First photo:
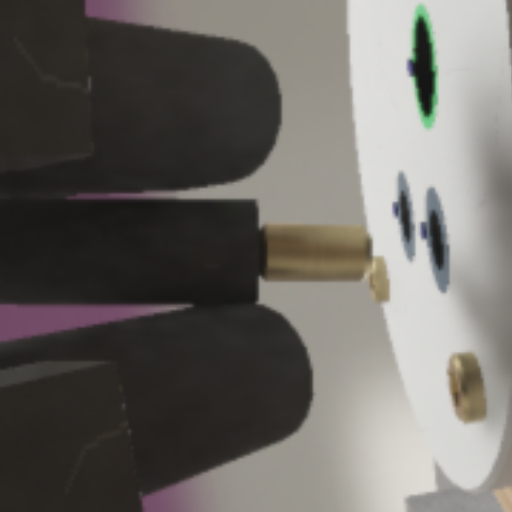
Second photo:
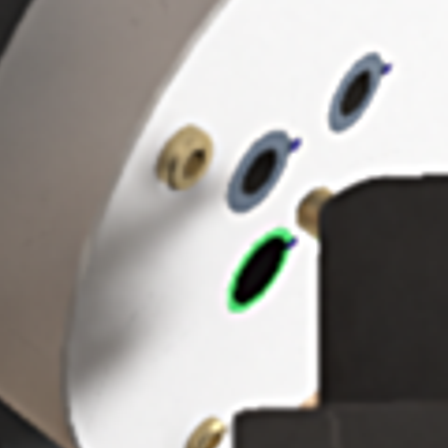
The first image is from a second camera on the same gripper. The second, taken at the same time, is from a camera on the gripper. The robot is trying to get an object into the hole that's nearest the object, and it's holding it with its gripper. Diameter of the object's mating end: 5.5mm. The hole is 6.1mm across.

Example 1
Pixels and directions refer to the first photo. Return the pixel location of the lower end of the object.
(369, 252)
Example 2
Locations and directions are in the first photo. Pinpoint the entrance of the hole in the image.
(436, 239)
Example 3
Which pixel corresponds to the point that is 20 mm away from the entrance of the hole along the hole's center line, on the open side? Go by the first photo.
(234, 263)
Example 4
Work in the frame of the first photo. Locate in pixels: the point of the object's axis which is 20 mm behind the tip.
(163, 252)
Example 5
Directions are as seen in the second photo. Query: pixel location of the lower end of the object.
(305, 201)
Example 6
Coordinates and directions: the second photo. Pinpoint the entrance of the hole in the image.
(259, 171)
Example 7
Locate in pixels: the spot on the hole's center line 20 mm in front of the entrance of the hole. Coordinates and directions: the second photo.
(406, 265)
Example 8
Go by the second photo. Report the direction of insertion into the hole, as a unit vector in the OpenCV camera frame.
[-0.79, -0.52, 0.31]
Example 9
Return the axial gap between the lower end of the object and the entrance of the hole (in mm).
6.8 mm
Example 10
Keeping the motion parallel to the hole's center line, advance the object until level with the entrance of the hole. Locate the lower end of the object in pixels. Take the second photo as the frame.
(257, 170)
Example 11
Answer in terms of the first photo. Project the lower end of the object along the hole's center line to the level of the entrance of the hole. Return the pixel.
(437, 244)
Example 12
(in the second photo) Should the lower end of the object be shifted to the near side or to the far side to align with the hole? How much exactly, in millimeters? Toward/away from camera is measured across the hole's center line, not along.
Far side, 0.5 mm
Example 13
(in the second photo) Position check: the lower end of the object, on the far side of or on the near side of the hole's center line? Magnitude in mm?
Near side, 0.5 mm
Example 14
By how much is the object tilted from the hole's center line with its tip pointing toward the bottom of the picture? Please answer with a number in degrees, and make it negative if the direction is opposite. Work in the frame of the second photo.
-4
